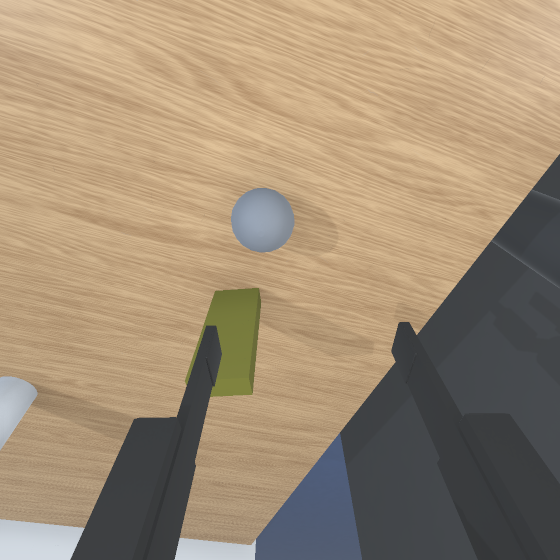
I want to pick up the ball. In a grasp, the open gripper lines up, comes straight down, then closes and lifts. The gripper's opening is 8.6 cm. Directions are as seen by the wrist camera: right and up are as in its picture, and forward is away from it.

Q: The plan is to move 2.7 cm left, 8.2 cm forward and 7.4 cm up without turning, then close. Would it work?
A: Yes
